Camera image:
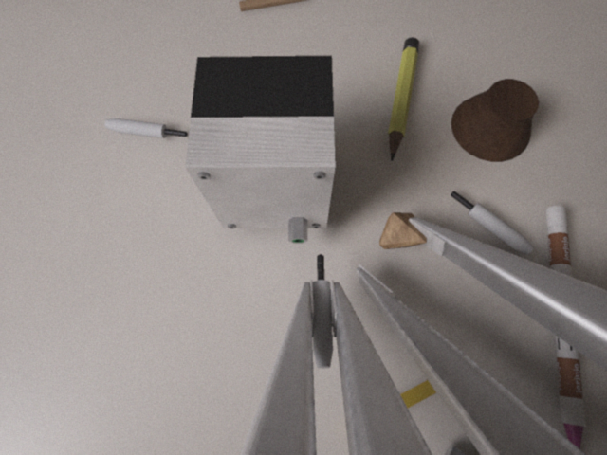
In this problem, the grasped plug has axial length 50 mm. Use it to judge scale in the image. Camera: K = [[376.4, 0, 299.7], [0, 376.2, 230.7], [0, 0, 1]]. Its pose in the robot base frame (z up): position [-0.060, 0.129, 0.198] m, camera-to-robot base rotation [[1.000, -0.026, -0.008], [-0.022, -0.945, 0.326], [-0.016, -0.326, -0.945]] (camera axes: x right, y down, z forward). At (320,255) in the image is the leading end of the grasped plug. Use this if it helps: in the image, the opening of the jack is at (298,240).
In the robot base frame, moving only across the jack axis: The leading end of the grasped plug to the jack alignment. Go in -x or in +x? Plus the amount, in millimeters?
10.6 mm -x

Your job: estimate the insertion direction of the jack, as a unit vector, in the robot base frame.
[0.02, 1.00, 0.00]

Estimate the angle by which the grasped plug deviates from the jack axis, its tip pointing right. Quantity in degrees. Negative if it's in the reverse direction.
0

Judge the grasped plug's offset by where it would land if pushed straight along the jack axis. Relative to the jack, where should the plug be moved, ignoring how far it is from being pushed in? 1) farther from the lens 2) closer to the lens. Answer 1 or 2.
1

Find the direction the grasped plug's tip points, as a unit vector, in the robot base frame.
[0.02, 0.98, -0.17]

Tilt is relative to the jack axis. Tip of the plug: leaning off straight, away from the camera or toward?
Away

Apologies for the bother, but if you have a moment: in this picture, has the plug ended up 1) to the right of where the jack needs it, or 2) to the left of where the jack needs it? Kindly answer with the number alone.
1

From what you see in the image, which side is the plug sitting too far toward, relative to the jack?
The right
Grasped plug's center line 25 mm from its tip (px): (321,307)
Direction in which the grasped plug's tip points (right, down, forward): [0.00, -0.87, 0.49]
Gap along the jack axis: 8.8 mm
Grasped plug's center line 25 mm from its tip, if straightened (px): (321,309)
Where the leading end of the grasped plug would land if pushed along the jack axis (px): (320,237)
